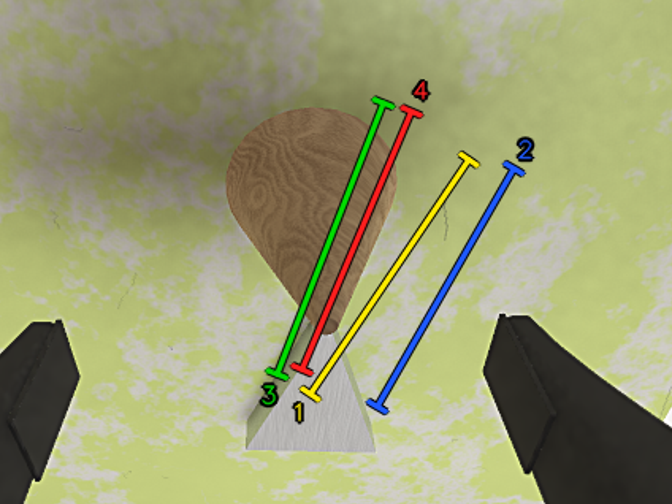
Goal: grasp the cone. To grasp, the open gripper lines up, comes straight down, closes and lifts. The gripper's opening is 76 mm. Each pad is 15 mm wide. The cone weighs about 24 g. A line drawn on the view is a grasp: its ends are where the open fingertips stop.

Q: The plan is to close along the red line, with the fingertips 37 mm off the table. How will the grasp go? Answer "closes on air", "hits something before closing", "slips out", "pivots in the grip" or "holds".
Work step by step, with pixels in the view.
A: Open fingertips: (301, 369) and (411, 111)
Way in: clear.
The fingers overlap it by 19 mm from their tips.
Width at the pads: 19 mm
Once gripped, the pads press on it about 20° from head-on.
Weight: about 24 g
Center of mass: (314, 217), 3 mm horizontally from the middle of where it's gripped
The pads can hold that.
Answer: holds
